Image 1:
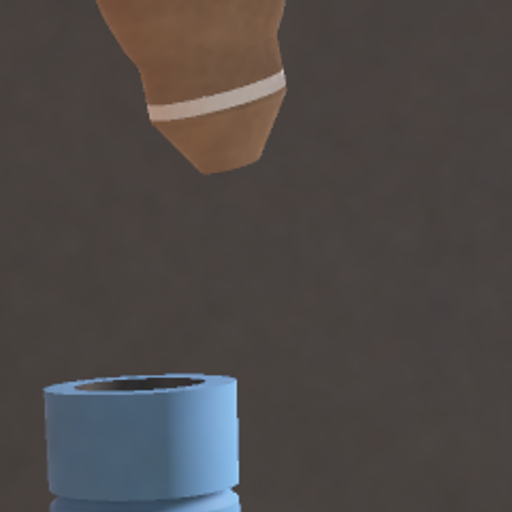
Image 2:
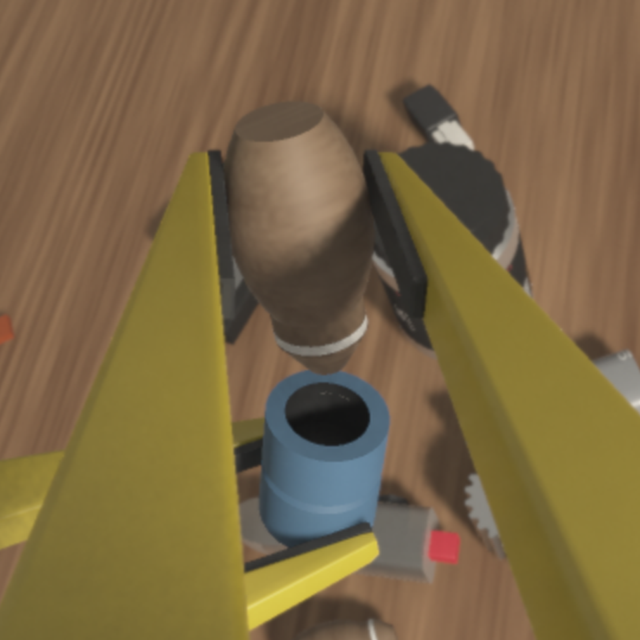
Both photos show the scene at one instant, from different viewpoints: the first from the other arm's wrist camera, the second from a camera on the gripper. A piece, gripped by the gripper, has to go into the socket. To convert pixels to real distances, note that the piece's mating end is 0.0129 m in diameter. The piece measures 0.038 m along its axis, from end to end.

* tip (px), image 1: (230, 164)
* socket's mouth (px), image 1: (139, 384)
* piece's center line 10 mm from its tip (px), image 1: (208, 58)
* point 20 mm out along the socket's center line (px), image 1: (131, 182)
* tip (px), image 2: (327, 362)
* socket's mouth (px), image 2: (327, 413)
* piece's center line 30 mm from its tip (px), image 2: (289, 175)
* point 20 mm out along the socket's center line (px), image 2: (338, 319)
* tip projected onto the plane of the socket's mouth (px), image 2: (316, 462)
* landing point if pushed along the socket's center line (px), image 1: (235, 383)

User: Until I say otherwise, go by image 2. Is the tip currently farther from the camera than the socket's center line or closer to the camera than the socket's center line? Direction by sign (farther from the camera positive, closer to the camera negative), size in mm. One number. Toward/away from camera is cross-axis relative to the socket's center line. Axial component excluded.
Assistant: -10.2

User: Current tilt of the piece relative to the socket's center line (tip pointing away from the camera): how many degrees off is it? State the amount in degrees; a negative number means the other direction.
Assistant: -7

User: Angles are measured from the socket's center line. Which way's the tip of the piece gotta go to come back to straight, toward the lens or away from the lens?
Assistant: Away

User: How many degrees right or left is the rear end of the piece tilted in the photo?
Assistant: 14° left.

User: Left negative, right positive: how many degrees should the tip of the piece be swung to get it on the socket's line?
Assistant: -14°

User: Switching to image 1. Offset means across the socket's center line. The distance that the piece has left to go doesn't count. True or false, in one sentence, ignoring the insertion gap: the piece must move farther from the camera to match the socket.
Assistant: True, it must move farther from the camera.

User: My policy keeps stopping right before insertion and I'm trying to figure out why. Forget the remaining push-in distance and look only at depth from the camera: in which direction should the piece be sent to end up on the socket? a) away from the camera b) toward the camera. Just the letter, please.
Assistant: a
